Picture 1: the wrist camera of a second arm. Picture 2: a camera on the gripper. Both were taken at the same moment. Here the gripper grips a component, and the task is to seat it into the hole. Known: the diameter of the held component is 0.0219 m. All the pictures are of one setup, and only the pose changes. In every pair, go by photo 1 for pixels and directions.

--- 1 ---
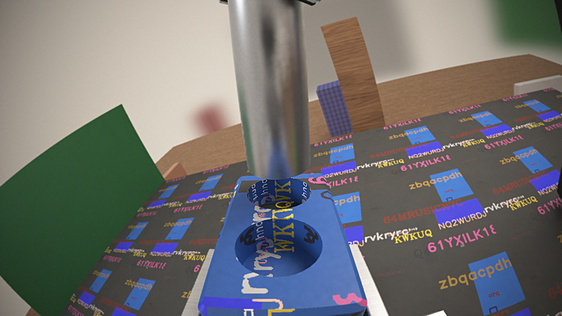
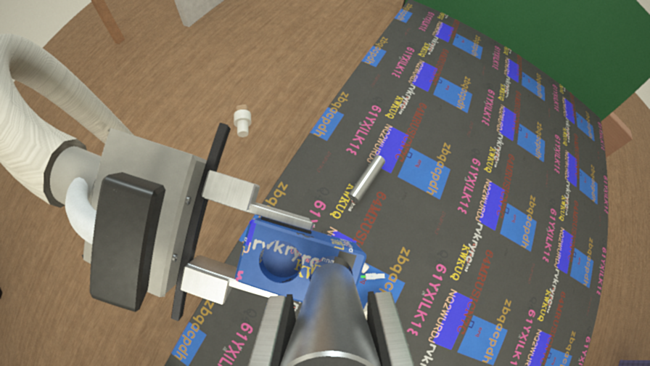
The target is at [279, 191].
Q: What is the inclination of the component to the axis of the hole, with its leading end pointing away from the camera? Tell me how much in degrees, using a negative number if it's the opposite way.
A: 4
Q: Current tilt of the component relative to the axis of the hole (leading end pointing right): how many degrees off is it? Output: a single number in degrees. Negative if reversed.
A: 2
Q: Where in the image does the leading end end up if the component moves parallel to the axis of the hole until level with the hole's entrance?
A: [280, 191]

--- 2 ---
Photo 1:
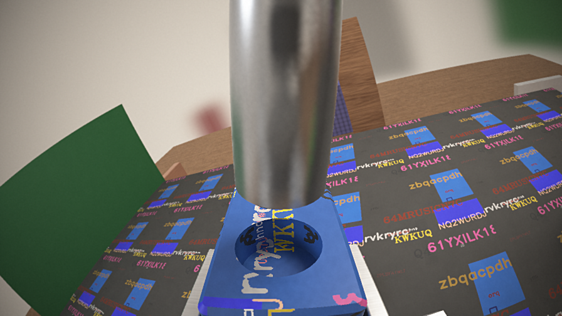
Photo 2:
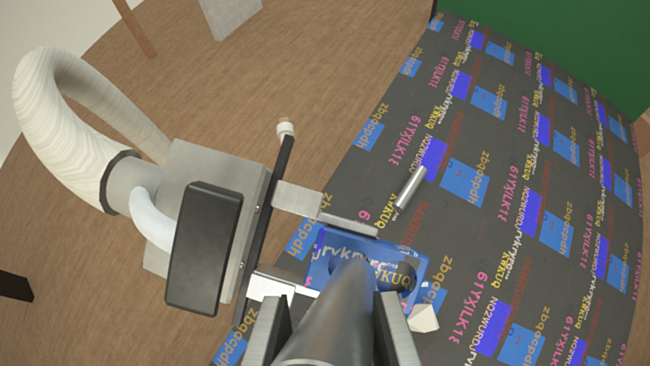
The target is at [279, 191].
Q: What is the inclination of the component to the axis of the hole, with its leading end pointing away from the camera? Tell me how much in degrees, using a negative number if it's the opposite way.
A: 5
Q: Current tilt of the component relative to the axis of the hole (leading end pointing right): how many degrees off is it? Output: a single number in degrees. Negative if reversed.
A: -4
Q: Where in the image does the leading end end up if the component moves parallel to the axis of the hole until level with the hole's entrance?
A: [283, 235]
